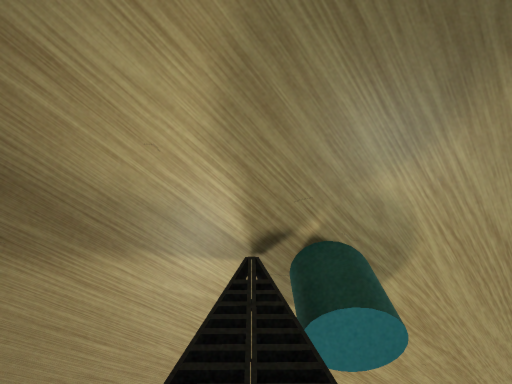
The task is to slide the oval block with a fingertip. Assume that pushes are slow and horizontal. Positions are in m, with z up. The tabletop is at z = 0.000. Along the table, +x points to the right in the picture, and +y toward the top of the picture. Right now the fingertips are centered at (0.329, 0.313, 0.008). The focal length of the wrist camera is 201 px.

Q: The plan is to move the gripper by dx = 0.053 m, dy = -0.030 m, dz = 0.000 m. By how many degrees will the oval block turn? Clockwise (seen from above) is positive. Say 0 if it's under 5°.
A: 0
